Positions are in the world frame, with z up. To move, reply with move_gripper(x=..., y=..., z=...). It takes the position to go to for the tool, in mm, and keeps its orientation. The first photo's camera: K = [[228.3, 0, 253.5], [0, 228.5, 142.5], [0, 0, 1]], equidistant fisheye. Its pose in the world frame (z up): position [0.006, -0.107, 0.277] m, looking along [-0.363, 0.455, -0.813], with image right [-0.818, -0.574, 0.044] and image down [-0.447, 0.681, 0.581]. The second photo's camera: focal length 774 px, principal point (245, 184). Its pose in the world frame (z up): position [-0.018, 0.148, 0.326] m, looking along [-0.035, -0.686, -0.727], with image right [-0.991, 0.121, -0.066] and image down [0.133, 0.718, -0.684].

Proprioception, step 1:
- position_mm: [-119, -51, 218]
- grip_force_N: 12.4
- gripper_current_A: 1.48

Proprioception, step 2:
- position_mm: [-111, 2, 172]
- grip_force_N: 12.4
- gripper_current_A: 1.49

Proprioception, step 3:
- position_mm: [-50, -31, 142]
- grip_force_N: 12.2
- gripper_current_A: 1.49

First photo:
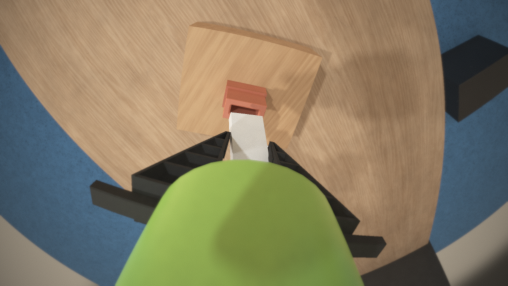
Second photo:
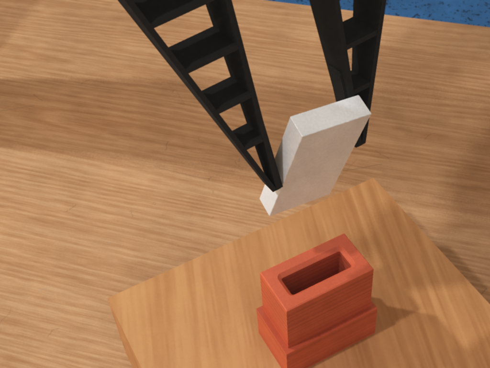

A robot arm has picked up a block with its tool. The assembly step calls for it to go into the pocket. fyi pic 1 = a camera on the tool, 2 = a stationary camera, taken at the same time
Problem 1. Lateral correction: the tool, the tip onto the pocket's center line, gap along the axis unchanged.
move_gripper(x=-56, y=-21, z=142)

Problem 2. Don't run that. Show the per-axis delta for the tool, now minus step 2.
[61, -33, -30]

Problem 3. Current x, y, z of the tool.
[-50, -31, 142]
